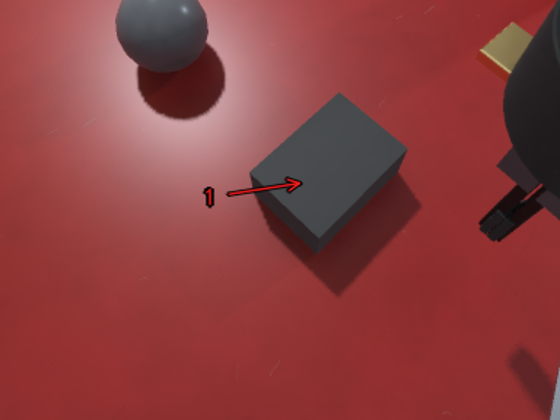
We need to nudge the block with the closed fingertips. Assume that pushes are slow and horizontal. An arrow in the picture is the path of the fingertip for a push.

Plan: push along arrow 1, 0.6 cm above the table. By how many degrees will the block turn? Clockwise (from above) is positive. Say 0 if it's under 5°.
0
